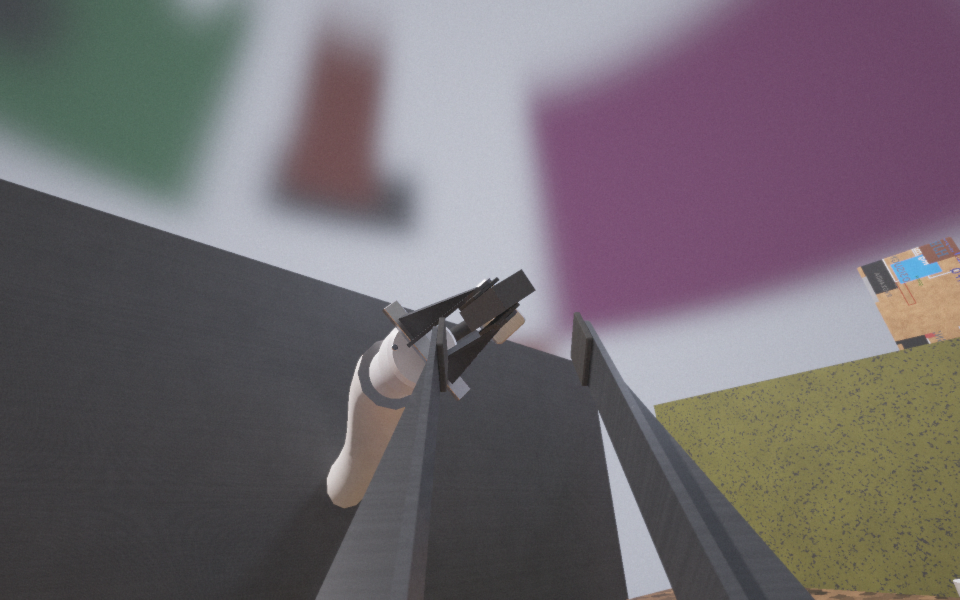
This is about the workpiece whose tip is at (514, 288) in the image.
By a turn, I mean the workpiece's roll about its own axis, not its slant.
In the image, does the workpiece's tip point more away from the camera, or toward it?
Toward
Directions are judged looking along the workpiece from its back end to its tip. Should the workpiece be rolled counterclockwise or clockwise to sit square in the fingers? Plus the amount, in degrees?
Clockwise, 7°
